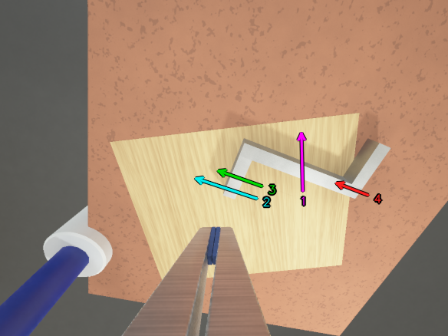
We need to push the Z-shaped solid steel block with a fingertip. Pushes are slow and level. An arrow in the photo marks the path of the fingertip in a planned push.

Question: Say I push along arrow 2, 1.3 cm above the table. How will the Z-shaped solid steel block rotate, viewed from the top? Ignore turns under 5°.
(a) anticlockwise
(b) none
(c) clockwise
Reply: c
